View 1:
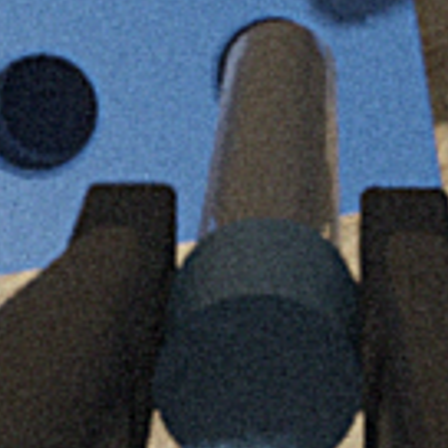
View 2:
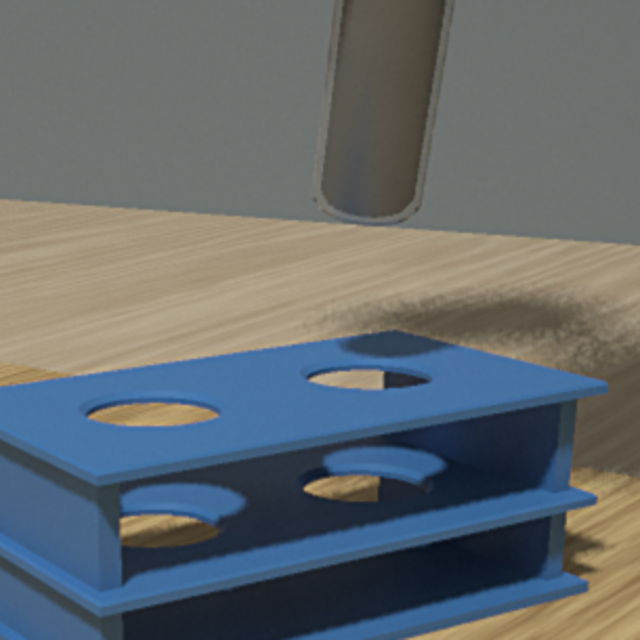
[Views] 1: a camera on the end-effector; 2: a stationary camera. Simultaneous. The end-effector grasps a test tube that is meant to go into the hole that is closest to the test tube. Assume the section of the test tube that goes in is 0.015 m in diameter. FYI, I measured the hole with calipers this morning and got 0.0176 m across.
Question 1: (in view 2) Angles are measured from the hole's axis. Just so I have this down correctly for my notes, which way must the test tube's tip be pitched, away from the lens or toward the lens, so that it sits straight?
Toward
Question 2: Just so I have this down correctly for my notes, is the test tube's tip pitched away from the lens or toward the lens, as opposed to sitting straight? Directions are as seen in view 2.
Away
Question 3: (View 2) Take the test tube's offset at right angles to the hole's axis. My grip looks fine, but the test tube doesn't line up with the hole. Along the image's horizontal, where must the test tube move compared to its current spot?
To the right of it.
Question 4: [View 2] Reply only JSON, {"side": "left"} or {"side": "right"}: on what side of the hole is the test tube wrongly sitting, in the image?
{"side": "left"}
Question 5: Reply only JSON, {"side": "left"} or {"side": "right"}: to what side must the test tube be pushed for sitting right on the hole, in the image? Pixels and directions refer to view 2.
{"side": "right"}
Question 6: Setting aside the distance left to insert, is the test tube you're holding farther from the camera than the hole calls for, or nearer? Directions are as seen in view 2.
Farther
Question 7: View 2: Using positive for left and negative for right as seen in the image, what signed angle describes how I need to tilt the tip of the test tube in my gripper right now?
-5°
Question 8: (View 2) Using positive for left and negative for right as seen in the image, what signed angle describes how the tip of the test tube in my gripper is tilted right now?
5°
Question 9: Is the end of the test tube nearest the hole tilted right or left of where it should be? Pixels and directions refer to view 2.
left
